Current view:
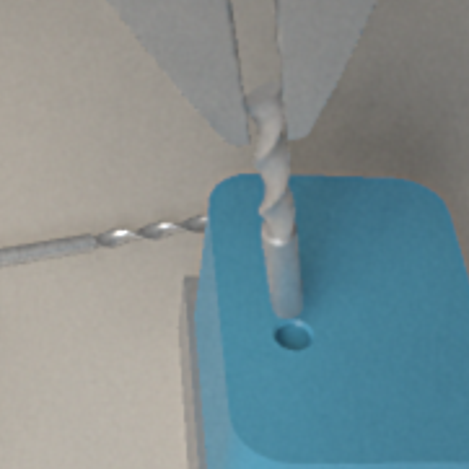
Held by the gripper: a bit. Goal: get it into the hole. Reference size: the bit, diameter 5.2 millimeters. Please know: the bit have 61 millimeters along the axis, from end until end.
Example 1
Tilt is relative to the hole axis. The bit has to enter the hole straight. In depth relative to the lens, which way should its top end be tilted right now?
Away from the lens
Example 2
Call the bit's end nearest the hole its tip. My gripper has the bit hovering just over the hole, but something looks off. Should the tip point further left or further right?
Further left.
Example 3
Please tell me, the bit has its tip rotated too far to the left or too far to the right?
Too far to the right.
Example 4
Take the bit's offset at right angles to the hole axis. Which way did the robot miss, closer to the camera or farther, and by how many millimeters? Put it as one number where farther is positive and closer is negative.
+1 mm
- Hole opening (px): (293, 334)
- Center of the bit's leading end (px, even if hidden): (287, 305)
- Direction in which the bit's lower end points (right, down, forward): [0.05, 0.39, 0.92]
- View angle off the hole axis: 43 deg
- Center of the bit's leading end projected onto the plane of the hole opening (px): (283, 326)
